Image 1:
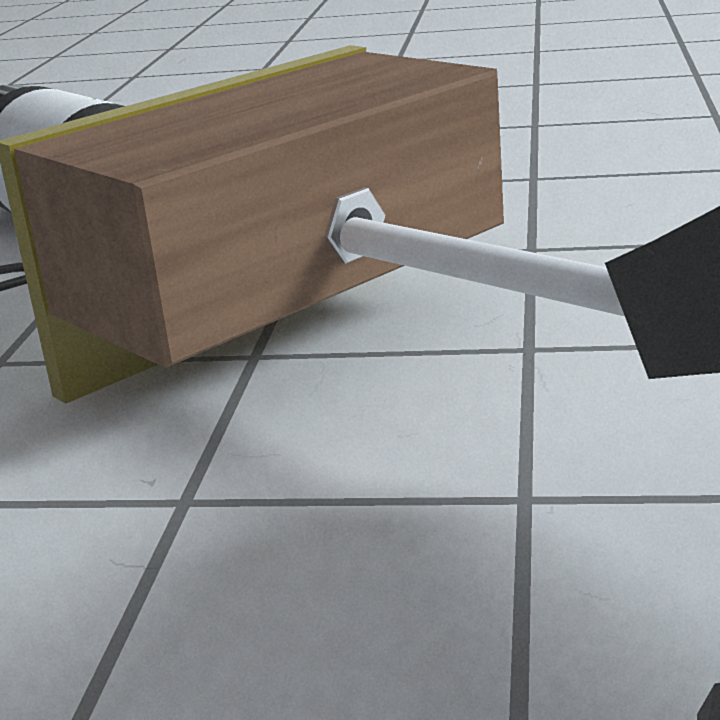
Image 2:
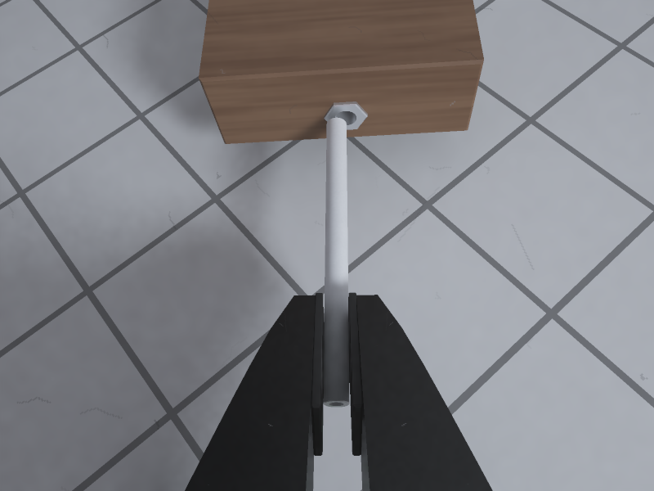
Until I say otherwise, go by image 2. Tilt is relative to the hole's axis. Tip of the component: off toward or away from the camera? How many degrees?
Away, 3°
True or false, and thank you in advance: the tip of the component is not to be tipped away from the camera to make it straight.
True
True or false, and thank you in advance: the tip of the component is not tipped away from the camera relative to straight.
False
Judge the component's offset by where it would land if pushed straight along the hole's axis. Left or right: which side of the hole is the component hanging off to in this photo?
left
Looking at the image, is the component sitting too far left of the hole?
Yes
